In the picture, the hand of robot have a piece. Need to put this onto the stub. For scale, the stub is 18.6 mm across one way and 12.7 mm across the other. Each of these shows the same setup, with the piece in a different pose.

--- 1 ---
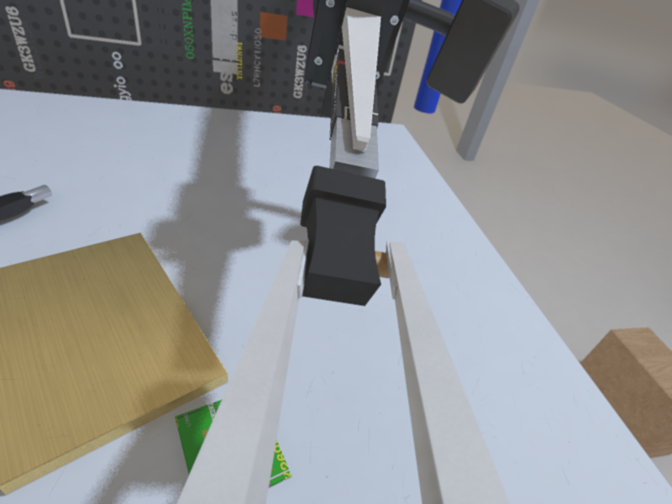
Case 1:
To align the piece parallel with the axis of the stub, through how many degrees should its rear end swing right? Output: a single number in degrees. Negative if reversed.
0.7
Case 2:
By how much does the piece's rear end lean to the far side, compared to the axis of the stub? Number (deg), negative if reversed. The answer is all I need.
2.8
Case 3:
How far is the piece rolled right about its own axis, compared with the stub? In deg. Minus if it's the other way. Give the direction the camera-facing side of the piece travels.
1.7
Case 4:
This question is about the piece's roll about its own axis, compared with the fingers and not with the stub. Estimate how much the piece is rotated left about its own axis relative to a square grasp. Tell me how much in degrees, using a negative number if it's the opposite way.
-15.9
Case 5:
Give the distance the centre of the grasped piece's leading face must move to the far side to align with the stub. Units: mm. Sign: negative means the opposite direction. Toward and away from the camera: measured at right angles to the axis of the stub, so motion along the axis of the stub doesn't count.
2.0

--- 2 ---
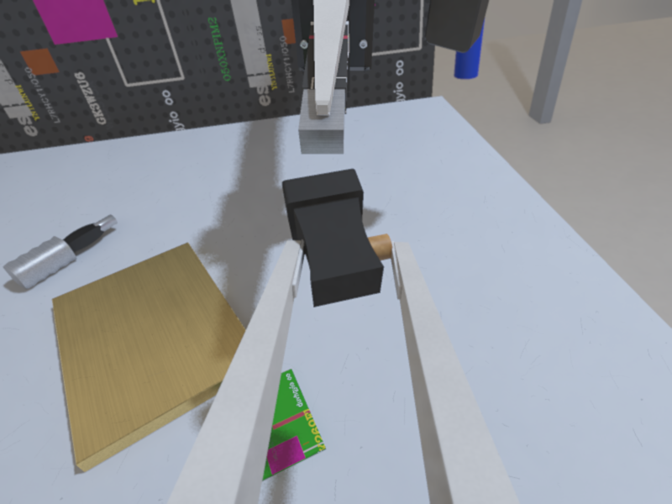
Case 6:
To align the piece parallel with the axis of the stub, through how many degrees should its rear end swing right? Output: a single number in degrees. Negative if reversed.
-15.0
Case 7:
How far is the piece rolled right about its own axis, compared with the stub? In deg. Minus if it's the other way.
0.6
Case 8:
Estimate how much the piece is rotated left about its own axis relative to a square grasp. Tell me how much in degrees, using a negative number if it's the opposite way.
0.0
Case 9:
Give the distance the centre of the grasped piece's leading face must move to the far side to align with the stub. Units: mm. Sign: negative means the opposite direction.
-6.9

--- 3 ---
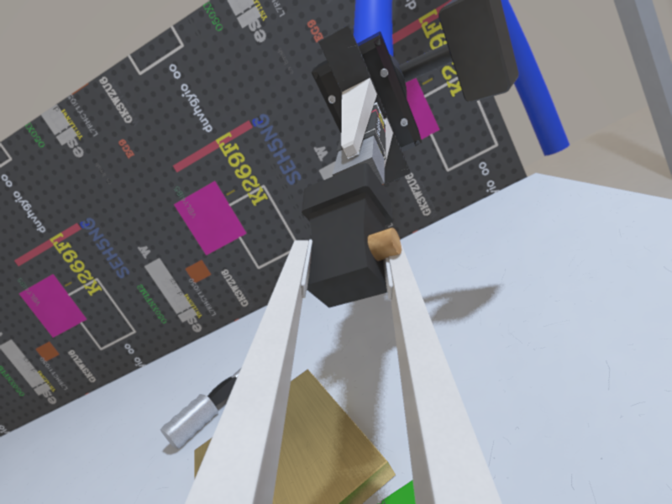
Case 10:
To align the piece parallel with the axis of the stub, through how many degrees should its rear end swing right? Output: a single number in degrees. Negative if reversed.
-6.2
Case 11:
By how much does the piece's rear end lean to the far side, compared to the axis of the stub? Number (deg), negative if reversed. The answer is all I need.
20.1
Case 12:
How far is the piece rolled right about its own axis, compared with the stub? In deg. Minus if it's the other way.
-2.6
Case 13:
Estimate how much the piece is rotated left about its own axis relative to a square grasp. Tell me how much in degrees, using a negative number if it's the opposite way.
29.8
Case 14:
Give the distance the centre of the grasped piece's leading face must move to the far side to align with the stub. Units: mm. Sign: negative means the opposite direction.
-2.3

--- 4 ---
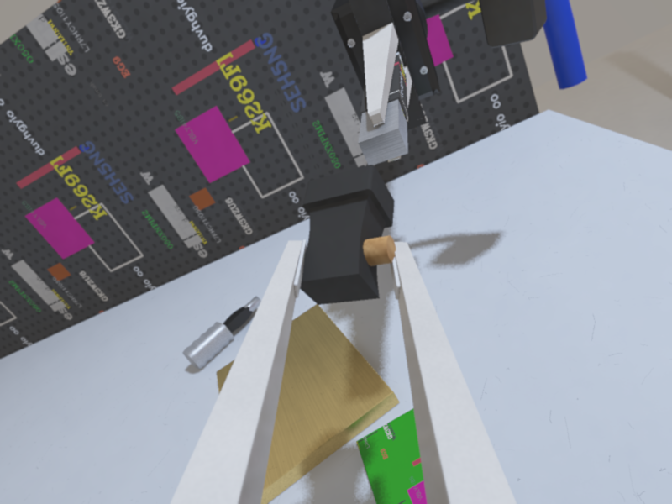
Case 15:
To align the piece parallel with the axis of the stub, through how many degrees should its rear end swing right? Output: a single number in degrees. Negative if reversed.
1.5
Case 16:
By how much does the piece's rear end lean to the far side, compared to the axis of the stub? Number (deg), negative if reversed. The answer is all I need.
13.0
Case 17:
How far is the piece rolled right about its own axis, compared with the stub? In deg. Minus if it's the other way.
-0.6
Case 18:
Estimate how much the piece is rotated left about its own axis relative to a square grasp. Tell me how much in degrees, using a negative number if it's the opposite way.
26.6
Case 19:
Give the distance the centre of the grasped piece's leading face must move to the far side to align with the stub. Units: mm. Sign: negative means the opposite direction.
-4.7

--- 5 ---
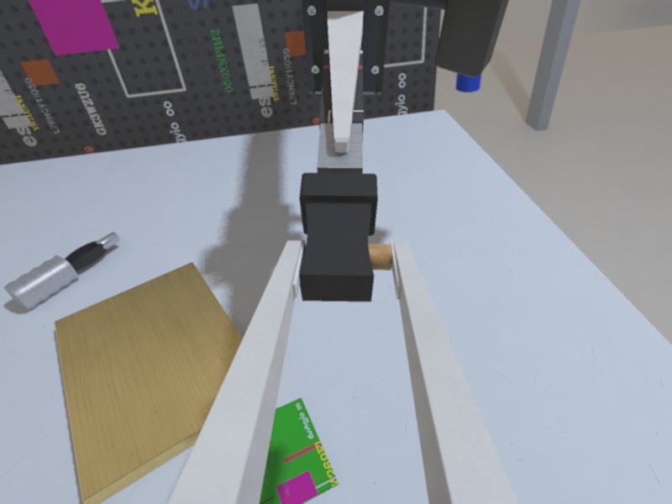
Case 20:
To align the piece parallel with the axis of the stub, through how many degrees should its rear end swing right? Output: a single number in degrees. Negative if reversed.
0.0
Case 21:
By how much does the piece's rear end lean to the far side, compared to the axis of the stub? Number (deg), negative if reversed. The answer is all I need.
0.0
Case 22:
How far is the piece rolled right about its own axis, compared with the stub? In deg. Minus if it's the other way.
0.0
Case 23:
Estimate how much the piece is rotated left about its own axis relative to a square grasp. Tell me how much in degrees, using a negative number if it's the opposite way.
0.0
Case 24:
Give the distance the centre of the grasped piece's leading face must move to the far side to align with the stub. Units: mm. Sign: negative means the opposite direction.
0.0
